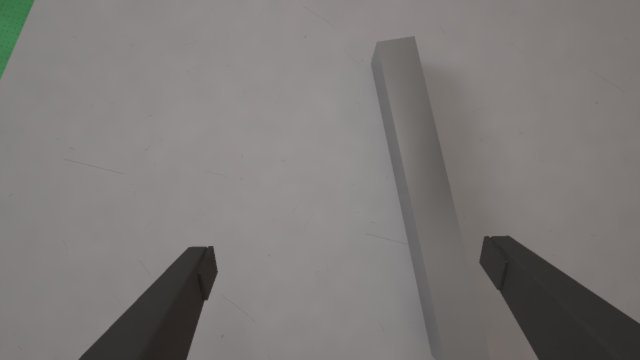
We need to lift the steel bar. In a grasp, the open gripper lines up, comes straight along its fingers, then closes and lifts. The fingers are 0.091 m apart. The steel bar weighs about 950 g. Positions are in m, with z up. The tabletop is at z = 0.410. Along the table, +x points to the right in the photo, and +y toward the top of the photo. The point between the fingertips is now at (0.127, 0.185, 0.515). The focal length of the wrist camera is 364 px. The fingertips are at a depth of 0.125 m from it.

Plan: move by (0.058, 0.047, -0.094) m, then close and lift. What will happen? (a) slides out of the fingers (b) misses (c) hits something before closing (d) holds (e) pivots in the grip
d

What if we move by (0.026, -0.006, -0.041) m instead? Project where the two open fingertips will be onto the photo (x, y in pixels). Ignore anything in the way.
(298, 270) and (499, 262)

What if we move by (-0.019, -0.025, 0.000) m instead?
(154, 336) and (429, 326)

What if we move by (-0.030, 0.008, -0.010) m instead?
(143, 235) and (387, 227)

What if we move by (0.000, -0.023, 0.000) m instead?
(212, 331) and (486, 321)

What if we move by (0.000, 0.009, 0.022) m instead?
(196, 228) and (511, 217)

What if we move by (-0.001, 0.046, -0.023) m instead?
(233, 145) and (446, 138)

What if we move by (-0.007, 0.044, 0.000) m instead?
(203, 135) and (452, 126)

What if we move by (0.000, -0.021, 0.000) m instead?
(212, 323) and (486, 313)
